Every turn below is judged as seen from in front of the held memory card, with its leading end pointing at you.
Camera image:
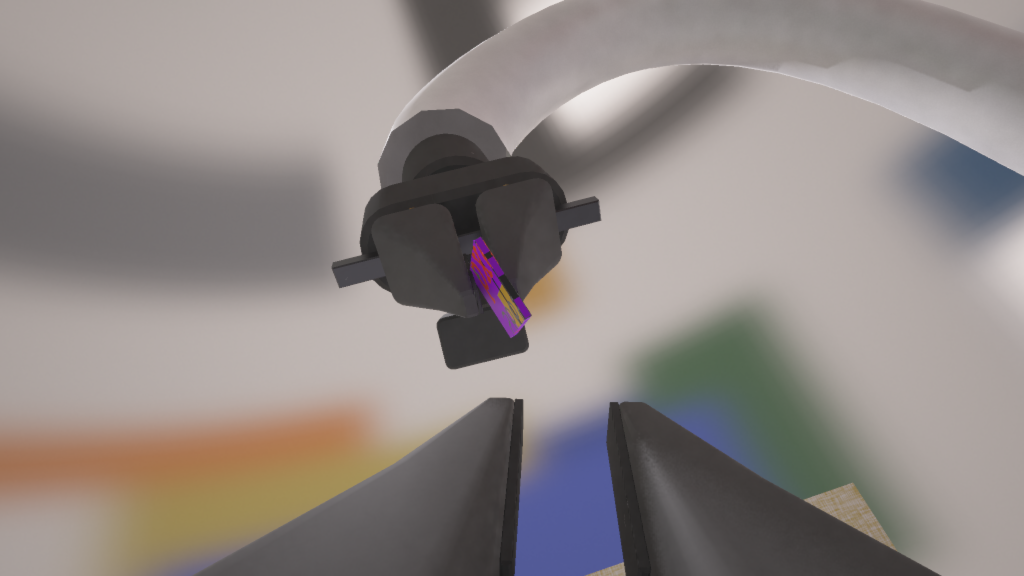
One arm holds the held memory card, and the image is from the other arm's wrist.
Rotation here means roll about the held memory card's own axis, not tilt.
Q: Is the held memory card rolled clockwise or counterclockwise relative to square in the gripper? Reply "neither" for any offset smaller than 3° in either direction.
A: counterclockwise
